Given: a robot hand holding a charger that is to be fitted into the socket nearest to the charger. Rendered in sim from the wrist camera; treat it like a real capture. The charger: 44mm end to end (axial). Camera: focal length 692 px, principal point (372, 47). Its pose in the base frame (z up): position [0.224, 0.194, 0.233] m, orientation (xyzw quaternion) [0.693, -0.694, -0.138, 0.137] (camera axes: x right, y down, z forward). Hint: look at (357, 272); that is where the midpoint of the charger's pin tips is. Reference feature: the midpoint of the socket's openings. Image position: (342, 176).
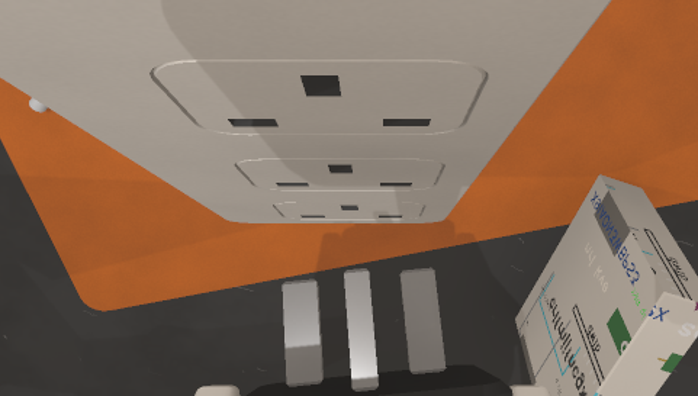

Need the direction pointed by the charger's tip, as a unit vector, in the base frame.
[0.73, 0.09, -0.68]
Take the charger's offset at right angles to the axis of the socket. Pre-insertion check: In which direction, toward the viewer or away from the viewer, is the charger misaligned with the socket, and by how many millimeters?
Toward the viewer, 11.5 mm
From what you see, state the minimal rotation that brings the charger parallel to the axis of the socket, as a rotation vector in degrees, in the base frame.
[-4, 0, -4]
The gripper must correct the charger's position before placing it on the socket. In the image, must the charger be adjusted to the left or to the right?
To the left
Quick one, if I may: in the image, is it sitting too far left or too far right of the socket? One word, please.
right
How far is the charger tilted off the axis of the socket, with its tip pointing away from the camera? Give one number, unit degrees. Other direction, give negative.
0
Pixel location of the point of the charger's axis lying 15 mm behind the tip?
(365, 366)
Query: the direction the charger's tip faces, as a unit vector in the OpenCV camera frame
[-0.09, -0.93, 0.35]
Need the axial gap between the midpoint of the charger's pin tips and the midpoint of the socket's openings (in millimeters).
19.0 mm
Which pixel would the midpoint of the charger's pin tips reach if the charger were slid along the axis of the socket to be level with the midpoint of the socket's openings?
(358, 165)
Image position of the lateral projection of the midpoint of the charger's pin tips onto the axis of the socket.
(340, 275)
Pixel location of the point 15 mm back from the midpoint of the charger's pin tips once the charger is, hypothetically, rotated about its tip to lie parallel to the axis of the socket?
(356, 366)
